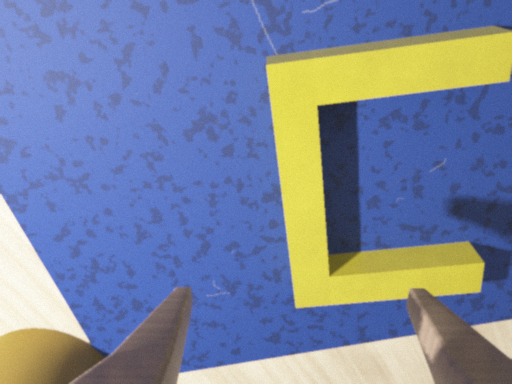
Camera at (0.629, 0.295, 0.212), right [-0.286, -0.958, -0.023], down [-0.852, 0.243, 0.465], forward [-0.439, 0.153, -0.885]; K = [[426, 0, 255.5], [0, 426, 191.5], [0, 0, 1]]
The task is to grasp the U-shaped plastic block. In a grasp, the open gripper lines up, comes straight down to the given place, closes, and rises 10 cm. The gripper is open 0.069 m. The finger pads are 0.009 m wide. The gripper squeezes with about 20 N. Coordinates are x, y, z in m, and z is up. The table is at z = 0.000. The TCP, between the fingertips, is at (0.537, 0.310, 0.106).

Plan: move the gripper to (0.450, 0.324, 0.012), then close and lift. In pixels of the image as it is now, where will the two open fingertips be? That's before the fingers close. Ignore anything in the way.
(244, 300) and (358, 301)

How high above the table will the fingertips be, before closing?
0.012 m

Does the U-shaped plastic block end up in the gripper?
No
